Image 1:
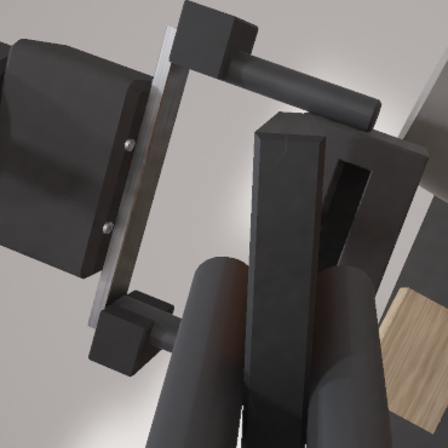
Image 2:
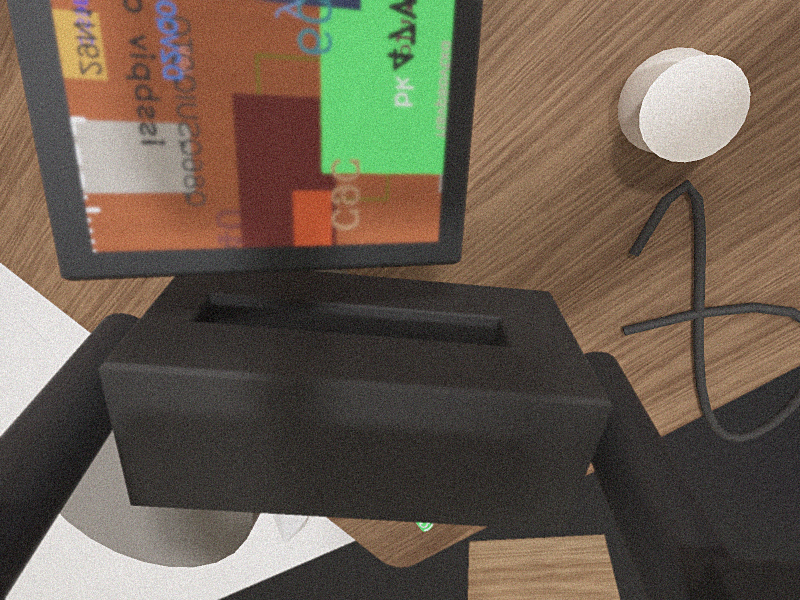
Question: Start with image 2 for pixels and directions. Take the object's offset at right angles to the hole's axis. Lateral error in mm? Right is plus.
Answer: -15.8 mm

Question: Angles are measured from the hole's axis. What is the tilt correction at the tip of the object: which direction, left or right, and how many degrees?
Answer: Left, 2.2°

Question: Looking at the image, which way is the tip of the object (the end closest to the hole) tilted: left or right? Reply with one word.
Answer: right

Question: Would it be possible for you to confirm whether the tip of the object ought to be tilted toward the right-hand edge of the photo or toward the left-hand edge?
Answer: It ought to be tilted toward the left-hand edge.

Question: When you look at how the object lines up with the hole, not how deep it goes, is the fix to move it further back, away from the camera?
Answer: Yes

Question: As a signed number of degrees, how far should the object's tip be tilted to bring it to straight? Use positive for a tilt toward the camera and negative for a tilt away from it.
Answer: -9.7°

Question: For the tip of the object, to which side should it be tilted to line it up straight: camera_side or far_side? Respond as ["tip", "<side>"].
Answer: ["tip", "far_side"]
